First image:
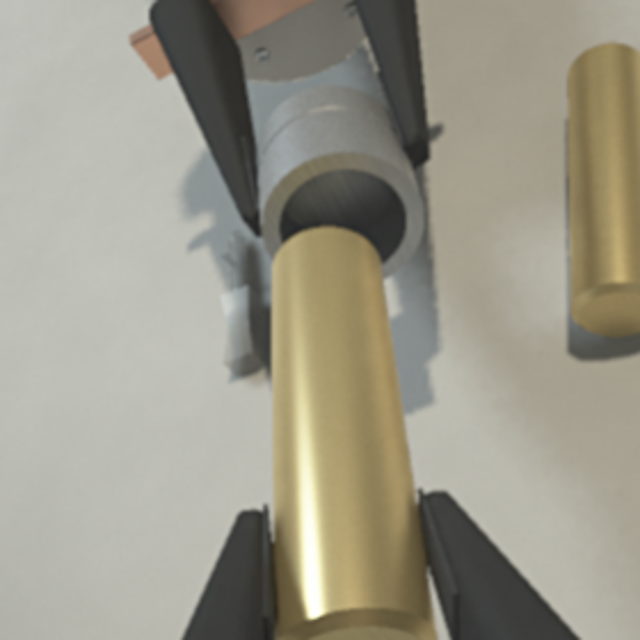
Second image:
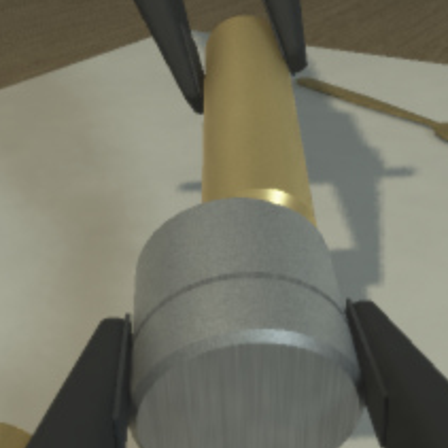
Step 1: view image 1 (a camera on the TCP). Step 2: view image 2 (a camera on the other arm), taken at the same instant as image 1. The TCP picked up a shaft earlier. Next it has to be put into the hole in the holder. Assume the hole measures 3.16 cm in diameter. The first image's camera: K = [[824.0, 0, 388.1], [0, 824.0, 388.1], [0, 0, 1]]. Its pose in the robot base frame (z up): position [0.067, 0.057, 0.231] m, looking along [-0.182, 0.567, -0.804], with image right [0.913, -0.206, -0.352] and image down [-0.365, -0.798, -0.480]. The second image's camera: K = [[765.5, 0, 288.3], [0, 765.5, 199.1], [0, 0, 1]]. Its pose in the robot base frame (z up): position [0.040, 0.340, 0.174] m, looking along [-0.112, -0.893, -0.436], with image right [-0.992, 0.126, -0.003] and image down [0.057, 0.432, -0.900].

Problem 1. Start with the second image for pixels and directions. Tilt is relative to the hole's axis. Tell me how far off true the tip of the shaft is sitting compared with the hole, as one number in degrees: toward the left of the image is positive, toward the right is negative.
3°
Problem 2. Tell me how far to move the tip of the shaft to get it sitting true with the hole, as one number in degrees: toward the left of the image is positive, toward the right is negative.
-3°
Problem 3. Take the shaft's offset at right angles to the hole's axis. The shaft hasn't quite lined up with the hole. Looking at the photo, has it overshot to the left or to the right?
It has overshot to the right.
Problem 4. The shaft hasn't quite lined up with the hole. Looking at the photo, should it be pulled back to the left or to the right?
It should be pulled back to the left.
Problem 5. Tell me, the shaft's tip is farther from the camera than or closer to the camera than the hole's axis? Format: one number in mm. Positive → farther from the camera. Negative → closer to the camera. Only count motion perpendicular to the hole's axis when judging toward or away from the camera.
1.4
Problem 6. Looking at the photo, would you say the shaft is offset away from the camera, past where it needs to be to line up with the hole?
Yes
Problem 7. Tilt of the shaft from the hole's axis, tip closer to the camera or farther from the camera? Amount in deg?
closer, 1°
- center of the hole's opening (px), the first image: (343, 226)
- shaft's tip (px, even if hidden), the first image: (326, 267)
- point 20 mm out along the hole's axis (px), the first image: (352, 275)
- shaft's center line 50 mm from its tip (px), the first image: (339, 426)
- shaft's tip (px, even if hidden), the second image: (259, 242)
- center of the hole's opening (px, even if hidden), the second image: (234, 276)
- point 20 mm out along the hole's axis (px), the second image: (228, 217)
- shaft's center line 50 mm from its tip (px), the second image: (251, 127)
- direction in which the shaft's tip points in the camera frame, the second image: [0.08, 0.58, -0.81]
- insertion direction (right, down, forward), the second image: [0.12, 0.59, -0.80]
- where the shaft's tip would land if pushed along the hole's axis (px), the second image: (265, 278)
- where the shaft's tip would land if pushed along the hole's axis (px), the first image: (322, 239)
